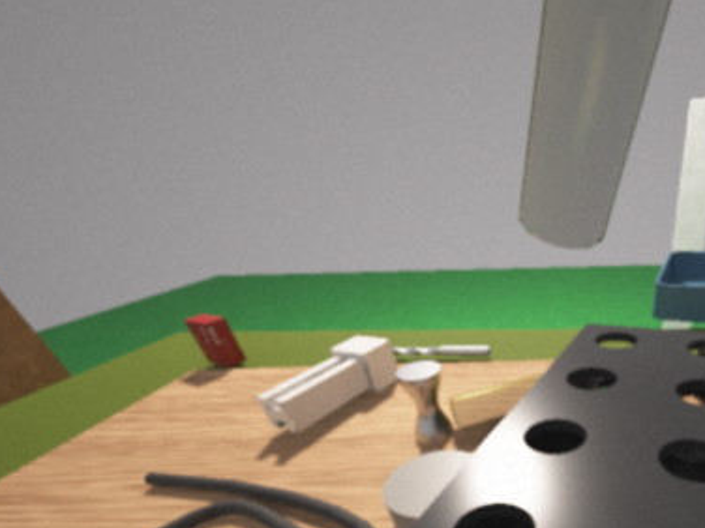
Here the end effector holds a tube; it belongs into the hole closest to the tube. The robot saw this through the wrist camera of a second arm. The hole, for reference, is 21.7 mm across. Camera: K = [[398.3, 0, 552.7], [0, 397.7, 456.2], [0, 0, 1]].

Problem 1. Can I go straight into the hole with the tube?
No. Tilt the tube's top 13 degrees left and 16 degrees farther from the camera, pivoting on its tip. Move the tube 4 mm left and 11 mm farther from the camera. Then guide it straight in.

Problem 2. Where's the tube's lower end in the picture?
(561, 228)

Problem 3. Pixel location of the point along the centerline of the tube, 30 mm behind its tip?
(599, 35)

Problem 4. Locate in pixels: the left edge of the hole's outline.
(522, 437)

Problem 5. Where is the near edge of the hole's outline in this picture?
(555, 455)

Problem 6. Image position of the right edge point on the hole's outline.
(587, 434)

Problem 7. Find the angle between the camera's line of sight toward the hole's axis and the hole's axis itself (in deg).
56 degrees

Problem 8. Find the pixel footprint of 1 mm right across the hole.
3.0

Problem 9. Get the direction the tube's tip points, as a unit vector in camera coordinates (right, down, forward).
[-0.19, 0.59, 0.78]

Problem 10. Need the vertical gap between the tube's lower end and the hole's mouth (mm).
62 mm

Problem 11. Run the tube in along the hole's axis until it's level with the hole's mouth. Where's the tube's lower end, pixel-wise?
(567, 454)

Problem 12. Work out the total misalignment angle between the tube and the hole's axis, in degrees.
21 degrees
